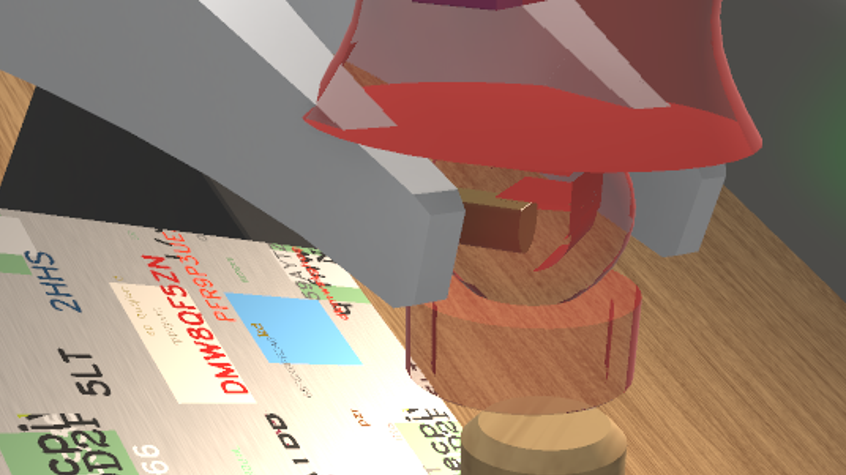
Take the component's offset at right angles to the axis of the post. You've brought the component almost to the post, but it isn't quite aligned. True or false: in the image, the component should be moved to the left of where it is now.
False
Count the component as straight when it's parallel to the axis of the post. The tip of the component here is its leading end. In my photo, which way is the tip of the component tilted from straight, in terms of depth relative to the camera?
Away from the camera
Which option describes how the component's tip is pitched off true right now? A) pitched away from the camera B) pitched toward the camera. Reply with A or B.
A
